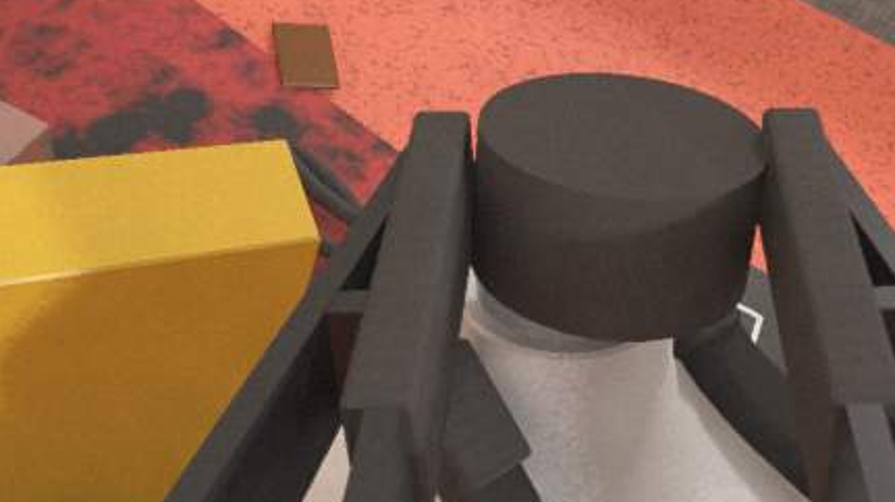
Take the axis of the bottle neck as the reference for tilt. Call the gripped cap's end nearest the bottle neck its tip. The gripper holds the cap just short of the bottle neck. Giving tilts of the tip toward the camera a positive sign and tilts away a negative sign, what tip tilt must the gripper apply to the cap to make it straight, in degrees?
-4°
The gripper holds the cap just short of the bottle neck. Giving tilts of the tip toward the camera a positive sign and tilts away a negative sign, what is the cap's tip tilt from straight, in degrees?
+4°
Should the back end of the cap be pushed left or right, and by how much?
Left, 3°
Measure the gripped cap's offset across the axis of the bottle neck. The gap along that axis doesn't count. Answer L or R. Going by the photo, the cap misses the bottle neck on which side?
R
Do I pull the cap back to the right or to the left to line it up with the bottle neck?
left
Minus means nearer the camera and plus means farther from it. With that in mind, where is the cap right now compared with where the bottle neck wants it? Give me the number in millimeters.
-6.3 mm
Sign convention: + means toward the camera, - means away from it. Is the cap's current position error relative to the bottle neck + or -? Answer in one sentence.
The error is +.
